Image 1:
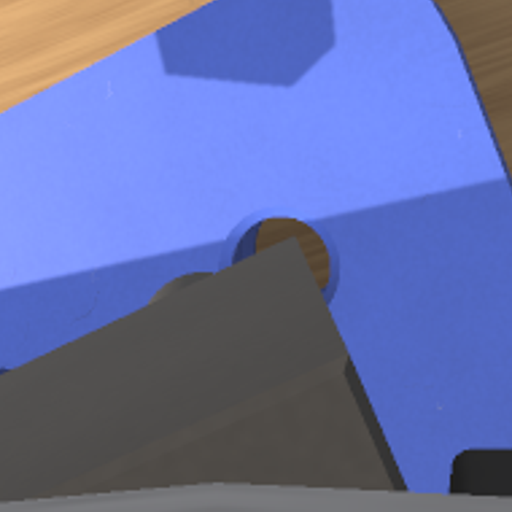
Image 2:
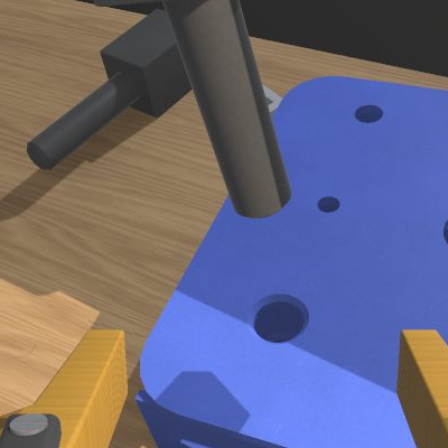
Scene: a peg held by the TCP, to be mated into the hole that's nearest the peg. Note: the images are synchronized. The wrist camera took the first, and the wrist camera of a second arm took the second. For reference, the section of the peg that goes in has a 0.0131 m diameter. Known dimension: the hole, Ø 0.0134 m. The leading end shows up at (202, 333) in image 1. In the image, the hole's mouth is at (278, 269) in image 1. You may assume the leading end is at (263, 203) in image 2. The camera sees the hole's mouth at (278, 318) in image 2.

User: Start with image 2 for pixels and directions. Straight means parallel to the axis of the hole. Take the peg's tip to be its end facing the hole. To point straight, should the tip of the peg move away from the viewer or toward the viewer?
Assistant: away
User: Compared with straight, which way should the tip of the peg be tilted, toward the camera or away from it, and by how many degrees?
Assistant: Away from the camera, 9.1°
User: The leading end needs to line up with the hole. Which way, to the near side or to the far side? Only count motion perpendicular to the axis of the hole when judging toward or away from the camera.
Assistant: Far side
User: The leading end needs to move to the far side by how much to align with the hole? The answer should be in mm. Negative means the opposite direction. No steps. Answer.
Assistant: 1.0
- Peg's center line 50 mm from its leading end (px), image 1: (199, 476)
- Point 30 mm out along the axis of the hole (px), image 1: (237, 310)
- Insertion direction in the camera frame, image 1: [0.23, -0.35, 0.91]
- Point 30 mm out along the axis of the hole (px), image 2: (266, 242)
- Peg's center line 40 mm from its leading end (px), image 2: (210, 31)
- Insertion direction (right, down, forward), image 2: [0.11, 0.64, 0.76]
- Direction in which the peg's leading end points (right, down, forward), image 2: [0.25, 0.73, 0.64]
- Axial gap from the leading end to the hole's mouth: 43.5 mm
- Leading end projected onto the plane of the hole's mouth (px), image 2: (281, 321)
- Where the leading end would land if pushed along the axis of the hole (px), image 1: (269, 269)
